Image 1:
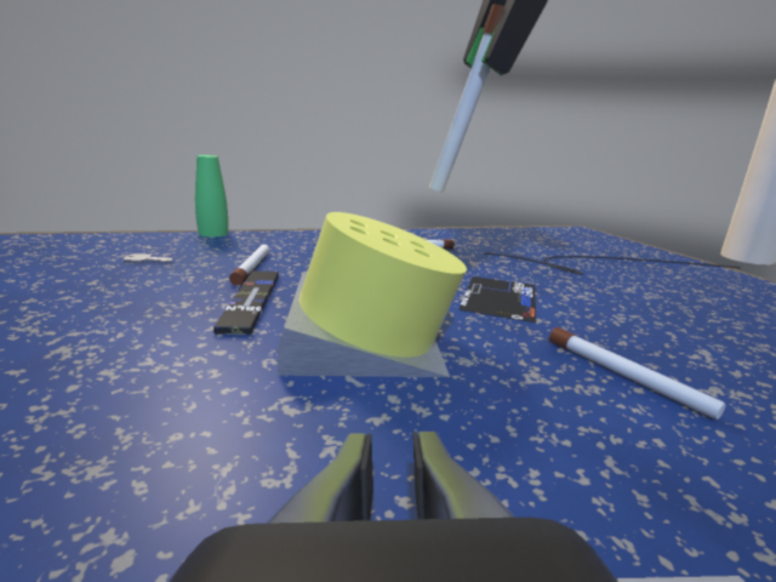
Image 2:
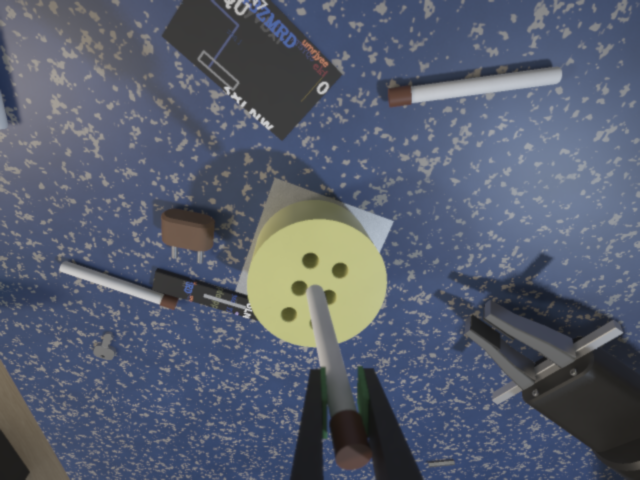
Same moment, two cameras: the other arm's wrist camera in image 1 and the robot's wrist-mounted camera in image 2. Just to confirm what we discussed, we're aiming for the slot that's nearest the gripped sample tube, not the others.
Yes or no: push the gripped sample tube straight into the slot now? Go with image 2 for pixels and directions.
No. Tilt the gripped sample tube's rear end 3 degrees to the left and 5 degrees nearer to the camera, pivoting on its tip. Move the gripped sample tube 3 mm nearer to the camera. Then push it straight in.
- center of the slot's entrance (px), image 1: [418, 244]
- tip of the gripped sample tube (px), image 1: [436, 189]
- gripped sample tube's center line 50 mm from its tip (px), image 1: [470, 97]
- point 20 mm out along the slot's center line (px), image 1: [431, 213]
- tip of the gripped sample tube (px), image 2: [314, 291]
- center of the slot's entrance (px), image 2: [310, 260]
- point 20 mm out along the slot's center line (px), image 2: [312, 274]
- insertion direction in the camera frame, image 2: [-0.07, -0.31, 0.95]
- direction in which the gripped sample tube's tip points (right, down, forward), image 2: [-0.13, -0.39, 0.91]
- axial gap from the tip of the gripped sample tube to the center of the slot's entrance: 33 mm
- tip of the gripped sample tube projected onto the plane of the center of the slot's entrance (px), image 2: [311, 266]
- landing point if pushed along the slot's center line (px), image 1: [414, 243]
